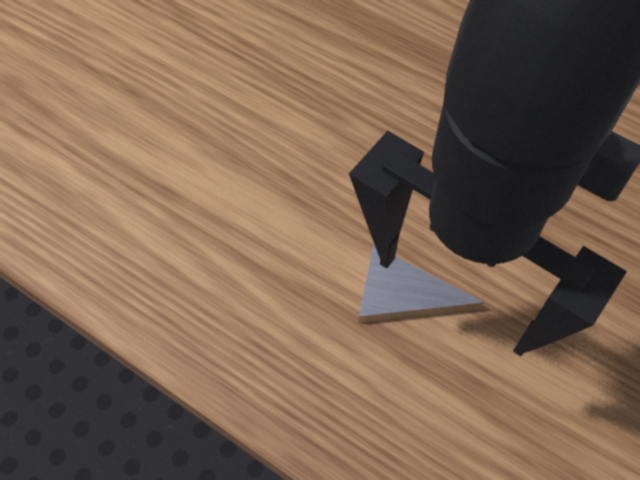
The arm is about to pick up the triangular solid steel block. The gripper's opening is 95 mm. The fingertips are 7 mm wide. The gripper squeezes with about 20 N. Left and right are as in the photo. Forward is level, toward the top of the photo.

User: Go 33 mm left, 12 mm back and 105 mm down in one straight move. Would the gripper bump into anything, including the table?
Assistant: Yes.
